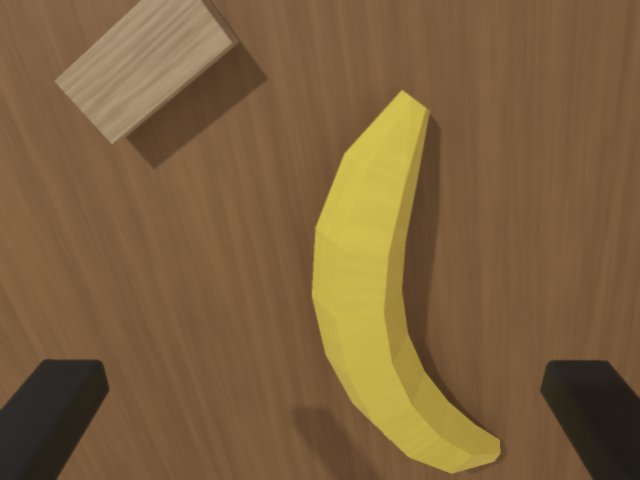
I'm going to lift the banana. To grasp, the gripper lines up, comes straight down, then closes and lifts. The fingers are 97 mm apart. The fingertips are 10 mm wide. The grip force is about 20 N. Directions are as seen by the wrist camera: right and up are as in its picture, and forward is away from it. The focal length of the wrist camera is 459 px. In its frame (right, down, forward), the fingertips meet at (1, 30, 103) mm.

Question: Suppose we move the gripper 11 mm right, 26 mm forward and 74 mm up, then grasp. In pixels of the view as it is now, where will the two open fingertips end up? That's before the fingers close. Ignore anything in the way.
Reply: (192, 85) and (536, 84)

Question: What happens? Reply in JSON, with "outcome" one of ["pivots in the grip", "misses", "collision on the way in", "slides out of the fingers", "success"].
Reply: {"outcome": "misses"}
